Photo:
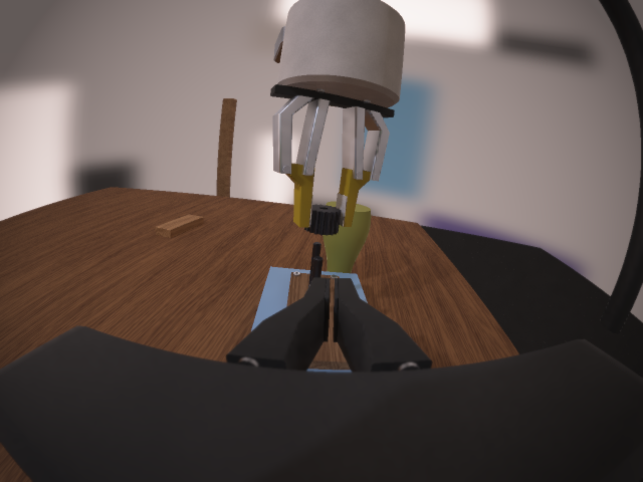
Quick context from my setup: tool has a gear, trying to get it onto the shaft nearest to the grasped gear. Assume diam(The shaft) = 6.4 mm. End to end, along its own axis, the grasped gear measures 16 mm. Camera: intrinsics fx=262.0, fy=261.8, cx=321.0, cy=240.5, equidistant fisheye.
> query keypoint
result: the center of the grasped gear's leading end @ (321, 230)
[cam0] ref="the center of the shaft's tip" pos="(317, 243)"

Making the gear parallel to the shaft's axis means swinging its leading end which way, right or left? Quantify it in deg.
0°
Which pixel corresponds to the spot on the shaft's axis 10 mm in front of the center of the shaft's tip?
(318, 230)
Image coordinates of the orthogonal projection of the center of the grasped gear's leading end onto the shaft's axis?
(319, 228)
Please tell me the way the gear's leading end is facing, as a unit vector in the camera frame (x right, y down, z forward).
[-0.11, 0.94, 0.33]
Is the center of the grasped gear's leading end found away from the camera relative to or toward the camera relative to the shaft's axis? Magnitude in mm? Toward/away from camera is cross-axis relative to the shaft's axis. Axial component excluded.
Can't tell exactly from this view: somewhere between 11.0 mm toward and 1.0 mm toward. A closer look or another angle would help.
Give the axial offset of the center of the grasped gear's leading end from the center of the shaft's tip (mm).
11.9 mm
